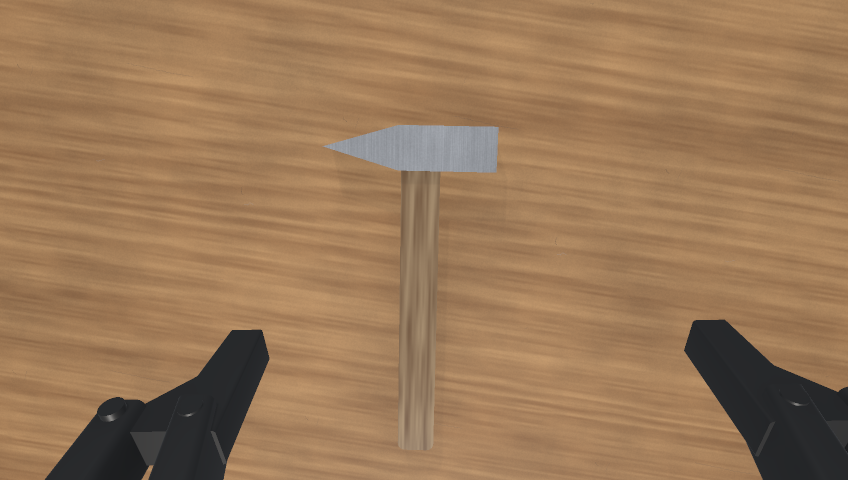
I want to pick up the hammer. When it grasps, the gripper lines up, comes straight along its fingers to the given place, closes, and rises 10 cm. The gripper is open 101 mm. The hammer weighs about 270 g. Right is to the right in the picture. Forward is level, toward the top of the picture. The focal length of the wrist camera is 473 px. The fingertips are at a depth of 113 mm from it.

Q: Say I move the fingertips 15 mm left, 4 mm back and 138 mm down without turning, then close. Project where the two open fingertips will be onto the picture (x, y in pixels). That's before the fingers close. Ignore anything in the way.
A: (328, 252) and (519, 247)

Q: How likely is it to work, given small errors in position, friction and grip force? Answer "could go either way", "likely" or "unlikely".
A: likely
